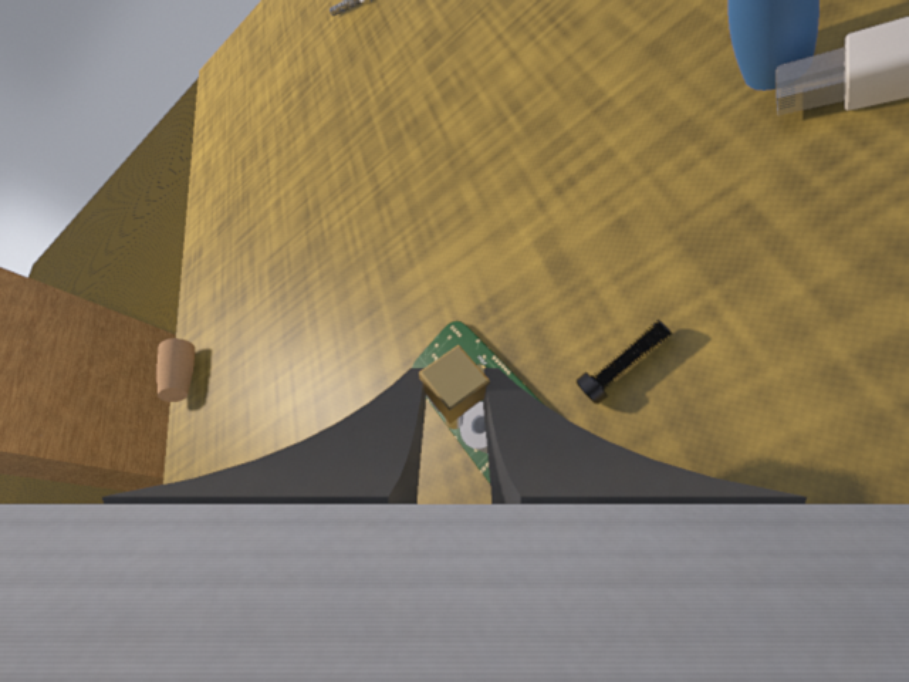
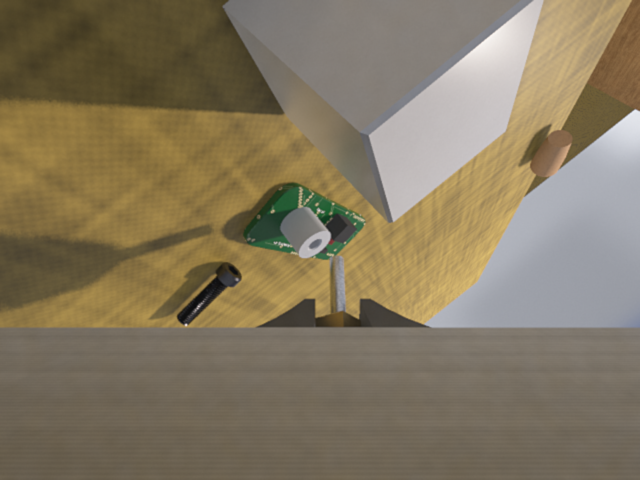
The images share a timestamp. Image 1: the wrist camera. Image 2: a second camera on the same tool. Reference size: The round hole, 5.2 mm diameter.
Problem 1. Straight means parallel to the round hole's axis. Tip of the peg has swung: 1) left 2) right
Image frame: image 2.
2
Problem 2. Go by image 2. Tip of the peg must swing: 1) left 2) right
1
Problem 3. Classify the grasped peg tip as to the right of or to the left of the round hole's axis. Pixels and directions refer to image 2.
Right
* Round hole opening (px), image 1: (480, 424)
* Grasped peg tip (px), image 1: (454, 420)
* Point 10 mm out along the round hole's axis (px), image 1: (461, 415)
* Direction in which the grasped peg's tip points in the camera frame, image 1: [0.00, 0.45, 0.89]
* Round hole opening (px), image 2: (315, 244)
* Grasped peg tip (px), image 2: (336, 259)
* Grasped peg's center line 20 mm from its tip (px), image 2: (338, 314)
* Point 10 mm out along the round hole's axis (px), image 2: (331, 265)
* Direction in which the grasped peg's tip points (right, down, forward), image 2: [0.00, -0.84, 0.54]
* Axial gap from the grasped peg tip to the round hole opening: 0.94 cm
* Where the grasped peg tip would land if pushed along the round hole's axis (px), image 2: (321, 240)
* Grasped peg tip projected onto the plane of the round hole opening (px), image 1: (472, 428)
